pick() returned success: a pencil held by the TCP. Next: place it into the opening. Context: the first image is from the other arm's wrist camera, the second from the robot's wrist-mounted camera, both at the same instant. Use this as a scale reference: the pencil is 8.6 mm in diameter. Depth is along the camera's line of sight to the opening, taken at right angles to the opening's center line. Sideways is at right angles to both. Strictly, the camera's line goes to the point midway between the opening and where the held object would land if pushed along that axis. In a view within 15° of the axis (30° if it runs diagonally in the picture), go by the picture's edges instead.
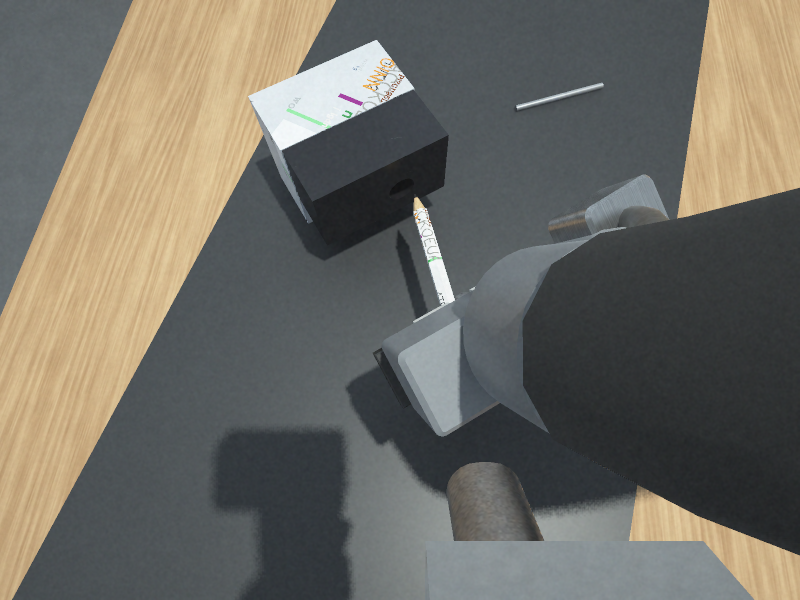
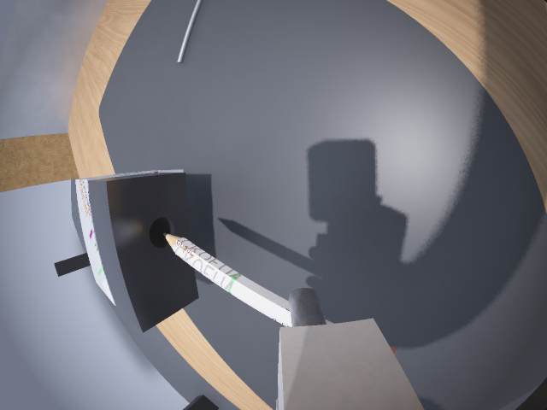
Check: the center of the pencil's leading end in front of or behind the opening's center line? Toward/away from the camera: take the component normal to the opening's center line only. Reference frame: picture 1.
in front

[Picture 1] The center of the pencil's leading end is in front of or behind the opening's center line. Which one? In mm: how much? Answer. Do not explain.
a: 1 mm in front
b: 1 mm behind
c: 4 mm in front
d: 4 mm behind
c

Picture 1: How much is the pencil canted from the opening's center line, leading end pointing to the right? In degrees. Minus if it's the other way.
16
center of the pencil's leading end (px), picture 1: (414, 194)
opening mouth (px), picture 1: (401, 189)
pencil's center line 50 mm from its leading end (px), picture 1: (438, 272)
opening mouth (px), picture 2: (162, 232)
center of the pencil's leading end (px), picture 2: (164, 233)
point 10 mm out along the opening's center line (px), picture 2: (173, 236)
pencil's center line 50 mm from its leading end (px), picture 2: (249, 292)
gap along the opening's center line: 10 mm
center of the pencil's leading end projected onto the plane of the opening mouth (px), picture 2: (153, 229)
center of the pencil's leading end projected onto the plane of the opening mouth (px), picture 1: (405, 181)
